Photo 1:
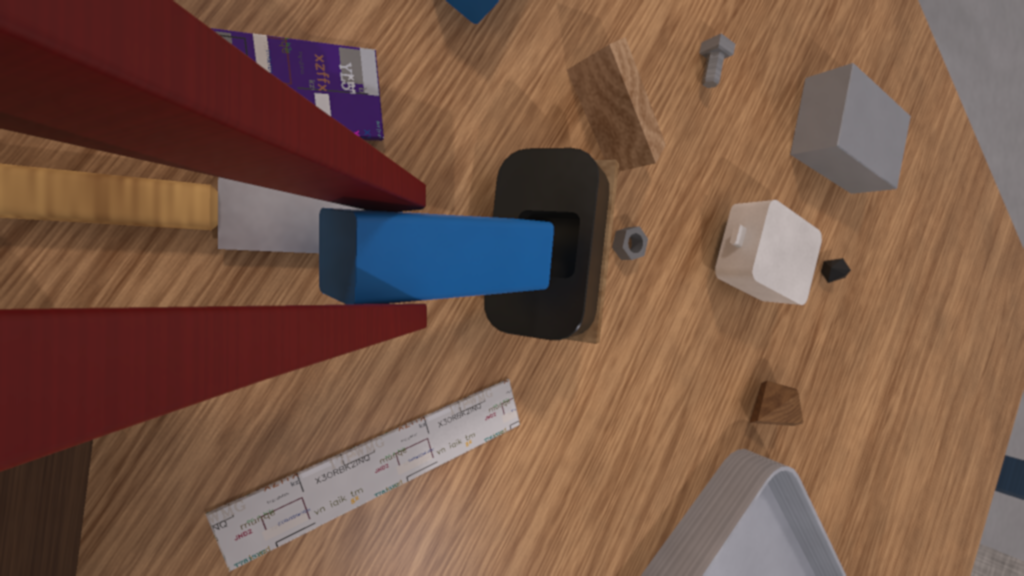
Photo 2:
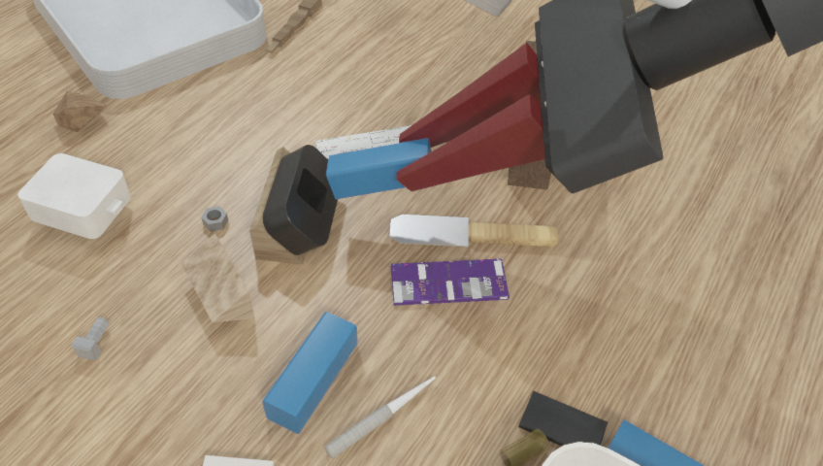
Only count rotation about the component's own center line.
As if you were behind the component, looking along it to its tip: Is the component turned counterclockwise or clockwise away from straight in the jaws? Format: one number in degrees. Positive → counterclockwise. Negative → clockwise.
-12
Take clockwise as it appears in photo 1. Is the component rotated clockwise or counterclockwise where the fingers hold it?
Clockwise
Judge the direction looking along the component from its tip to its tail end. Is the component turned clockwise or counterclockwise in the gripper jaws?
Counterclockwise
